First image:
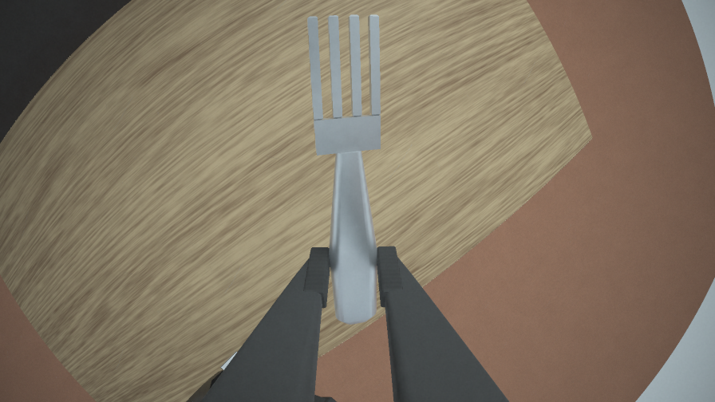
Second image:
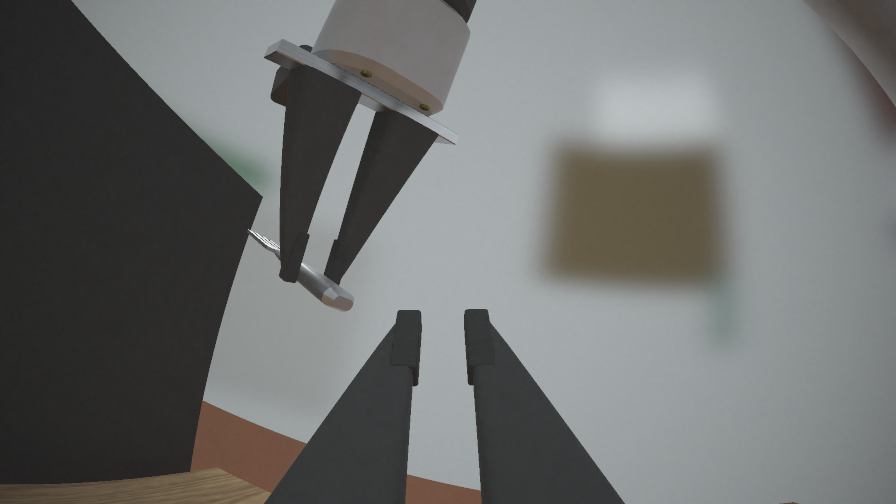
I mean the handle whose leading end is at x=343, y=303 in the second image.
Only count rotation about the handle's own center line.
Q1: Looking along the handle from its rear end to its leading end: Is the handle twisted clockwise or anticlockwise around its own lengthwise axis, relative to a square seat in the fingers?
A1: Anticlockwise
